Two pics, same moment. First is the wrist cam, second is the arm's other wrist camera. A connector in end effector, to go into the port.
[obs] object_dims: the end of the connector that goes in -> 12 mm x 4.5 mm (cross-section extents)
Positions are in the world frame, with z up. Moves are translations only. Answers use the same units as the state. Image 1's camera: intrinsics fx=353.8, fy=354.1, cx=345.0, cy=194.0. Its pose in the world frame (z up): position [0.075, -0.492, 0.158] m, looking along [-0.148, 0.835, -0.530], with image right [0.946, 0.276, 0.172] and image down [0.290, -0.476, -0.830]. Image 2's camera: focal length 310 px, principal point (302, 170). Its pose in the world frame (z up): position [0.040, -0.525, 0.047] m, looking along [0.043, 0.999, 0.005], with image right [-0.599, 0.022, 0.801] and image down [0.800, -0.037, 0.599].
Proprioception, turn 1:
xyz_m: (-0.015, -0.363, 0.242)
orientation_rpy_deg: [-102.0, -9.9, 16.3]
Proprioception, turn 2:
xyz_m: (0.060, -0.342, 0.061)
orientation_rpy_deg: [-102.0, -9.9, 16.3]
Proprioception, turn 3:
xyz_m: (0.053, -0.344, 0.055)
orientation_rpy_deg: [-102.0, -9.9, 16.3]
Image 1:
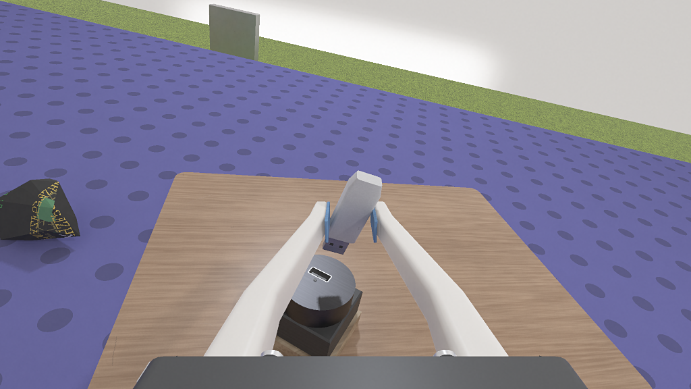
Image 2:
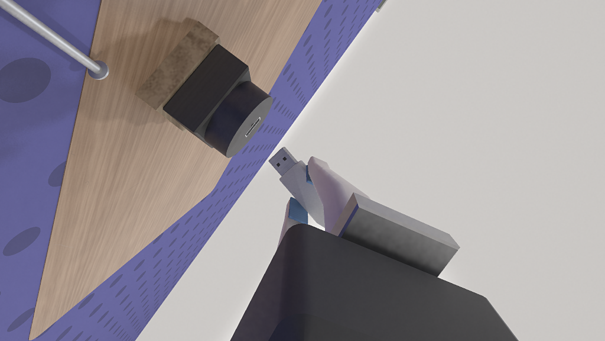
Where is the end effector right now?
(0.053, -0.344, 0.055)
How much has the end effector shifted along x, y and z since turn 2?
(-0.007, -0.002, -0.006)
